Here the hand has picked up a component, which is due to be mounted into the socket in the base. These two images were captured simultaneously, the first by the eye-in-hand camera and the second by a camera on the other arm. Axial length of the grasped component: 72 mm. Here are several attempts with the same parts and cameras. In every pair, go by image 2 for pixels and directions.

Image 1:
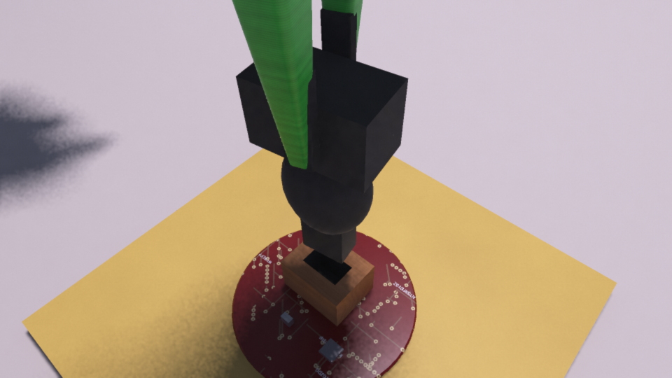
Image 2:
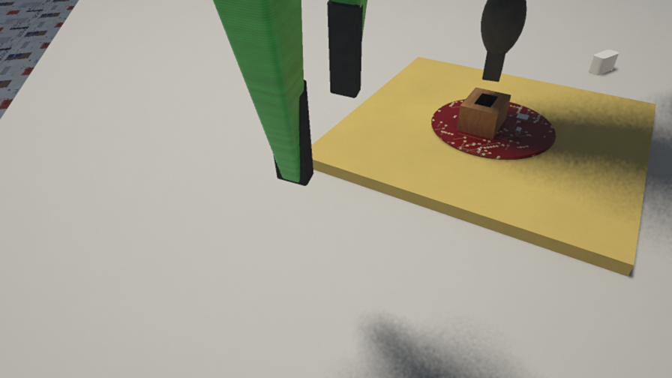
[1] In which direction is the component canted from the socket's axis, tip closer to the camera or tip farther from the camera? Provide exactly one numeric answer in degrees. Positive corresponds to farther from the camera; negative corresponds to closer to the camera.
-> 0

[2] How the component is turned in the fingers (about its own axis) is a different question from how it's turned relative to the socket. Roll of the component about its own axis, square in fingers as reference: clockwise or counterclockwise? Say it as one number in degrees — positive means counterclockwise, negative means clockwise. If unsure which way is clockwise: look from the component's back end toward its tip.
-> -11

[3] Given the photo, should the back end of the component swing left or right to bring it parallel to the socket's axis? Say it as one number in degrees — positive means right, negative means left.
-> 0

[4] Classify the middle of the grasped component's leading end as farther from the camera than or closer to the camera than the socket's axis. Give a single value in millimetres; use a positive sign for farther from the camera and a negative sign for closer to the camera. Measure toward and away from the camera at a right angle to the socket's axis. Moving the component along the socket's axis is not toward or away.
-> 1.9
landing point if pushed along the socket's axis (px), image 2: (487, 98)

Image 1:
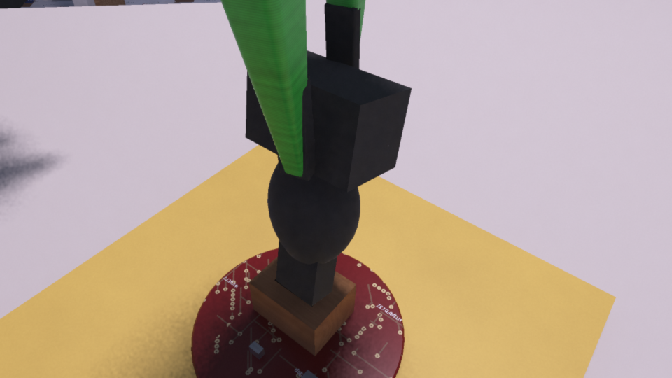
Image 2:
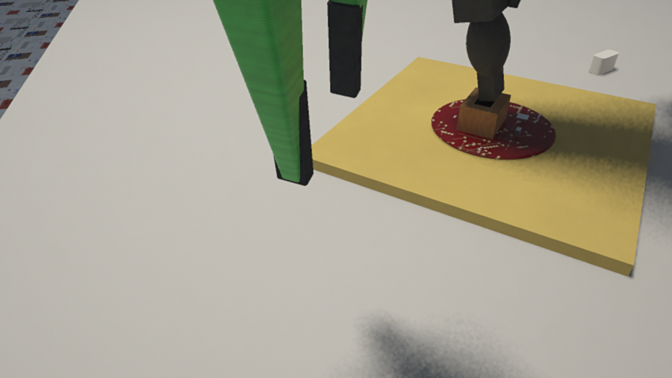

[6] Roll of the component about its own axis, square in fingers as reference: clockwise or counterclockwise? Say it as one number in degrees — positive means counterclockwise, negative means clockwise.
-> -21

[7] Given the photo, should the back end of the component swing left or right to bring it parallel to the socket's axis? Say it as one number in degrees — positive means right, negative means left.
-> 14

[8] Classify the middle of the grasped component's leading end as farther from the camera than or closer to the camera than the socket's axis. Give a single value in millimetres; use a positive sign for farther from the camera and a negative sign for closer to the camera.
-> 1.9
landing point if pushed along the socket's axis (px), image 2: (491, 99)

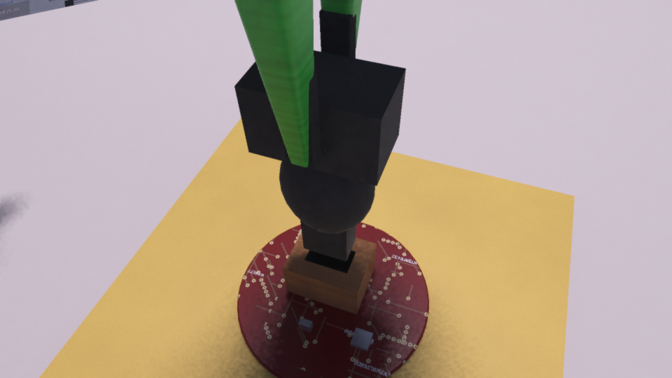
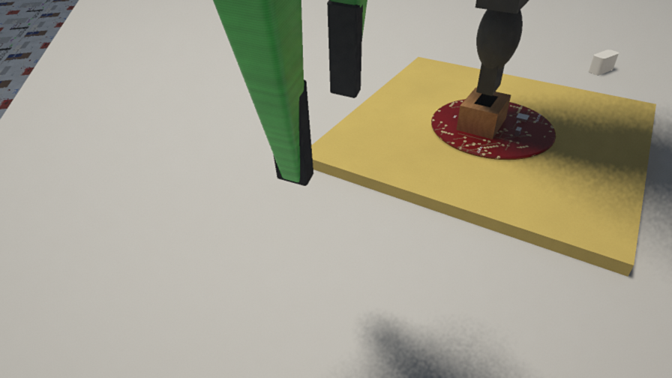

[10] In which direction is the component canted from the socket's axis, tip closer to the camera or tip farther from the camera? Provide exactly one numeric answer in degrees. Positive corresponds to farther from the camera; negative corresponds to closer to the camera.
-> 0

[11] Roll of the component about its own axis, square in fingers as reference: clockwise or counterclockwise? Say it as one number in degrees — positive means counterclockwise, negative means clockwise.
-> 0

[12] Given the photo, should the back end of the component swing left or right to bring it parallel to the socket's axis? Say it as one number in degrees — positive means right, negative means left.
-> 0

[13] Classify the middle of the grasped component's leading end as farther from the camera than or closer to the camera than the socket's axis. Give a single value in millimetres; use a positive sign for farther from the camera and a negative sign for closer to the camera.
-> 0.0
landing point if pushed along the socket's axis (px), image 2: (486, 100)

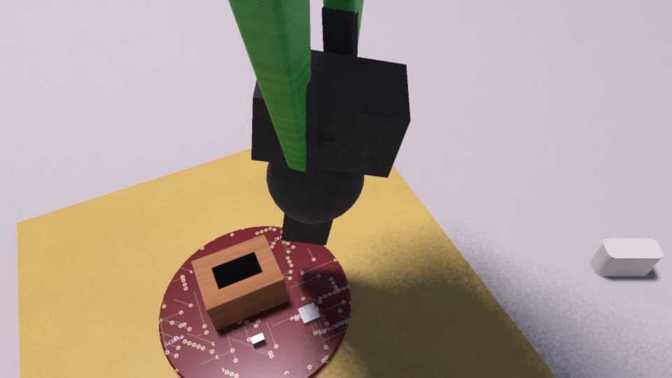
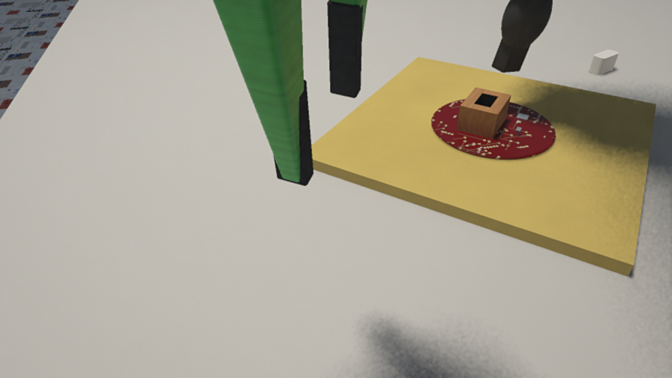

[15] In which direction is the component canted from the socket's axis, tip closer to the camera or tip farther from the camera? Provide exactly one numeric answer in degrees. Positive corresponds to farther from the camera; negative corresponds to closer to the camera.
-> -5

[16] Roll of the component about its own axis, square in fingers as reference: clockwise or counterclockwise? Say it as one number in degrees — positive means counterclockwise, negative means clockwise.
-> 19

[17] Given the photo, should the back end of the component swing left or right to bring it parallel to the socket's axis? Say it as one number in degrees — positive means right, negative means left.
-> -10

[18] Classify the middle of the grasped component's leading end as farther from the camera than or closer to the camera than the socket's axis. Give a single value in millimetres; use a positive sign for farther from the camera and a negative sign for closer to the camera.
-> 25.8
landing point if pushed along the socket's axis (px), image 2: (502, 84)

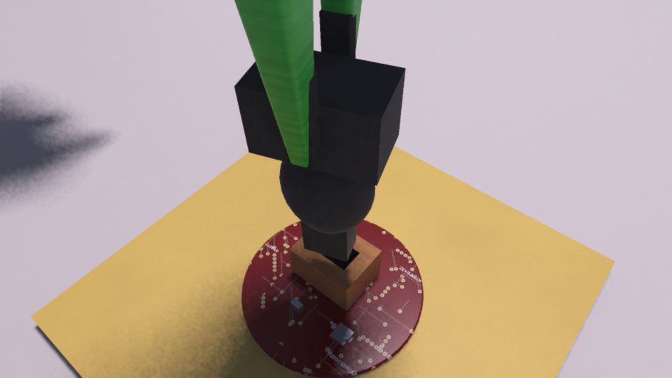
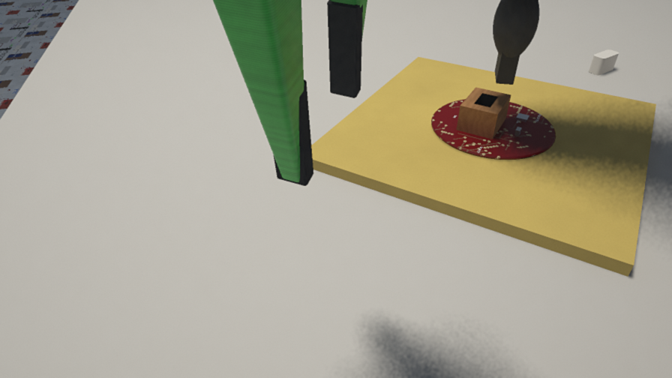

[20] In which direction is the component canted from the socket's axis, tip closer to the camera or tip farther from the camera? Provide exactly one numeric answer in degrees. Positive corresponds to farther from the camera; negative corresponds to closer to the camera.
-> 1

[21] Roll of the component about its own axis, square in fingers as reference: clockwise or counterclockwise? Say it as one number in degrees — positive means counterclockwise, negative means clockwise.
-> 0

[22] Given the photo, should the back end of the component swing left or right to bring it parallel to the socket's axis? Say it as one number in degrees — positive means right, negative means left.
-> 0
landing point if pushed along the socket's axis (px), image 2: (498, 100)

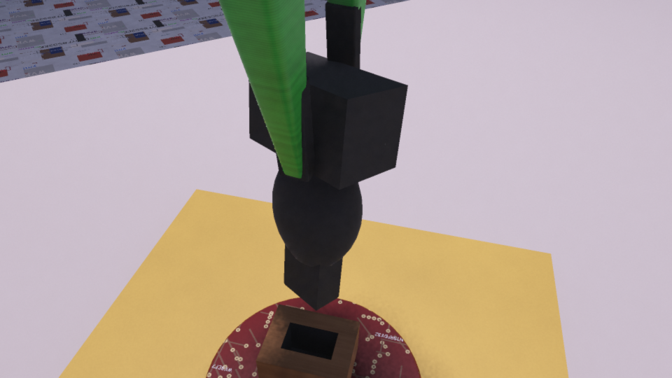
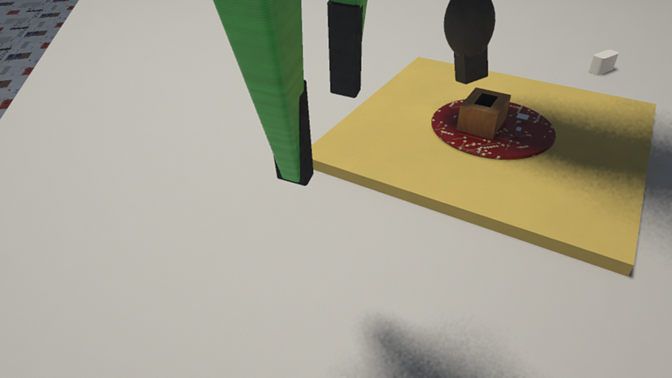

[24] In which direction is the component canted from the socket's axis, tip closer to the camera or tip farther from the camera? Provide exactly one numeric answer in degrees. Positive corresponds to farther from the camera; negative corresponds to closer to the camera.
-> -3

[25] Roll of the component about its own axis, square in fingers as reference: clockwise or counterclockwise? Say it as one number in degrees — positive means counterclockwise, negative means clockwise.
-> -26

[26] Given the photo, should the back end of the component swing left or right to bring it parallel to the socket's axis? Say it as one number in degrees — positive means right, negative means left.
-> 11
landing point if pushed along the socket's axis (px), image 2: (468, 97)
